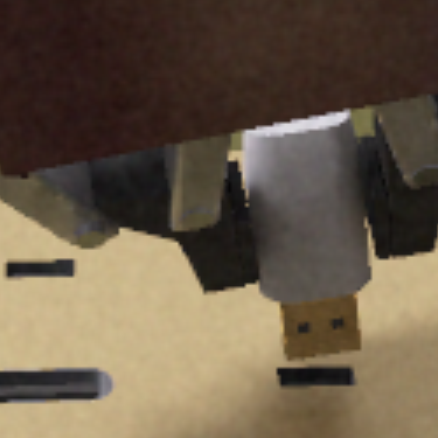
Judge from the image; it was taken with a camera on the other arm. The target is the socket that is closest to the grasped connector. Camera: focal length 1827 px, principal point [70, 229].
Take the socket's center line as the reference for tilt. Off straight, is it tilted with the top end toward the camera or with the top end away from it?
Top away

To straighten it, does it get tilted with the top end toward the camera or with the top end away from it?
Top toward

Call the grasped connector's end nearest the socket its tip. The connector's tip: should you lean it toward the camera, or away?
away

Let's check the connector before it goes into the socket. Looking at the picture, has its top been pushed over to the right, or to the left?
Left

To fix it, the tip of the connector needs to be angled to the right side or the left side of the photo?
It needs to be angled to the left side.

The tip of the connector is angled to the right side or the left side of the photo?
It is angled to the right side.
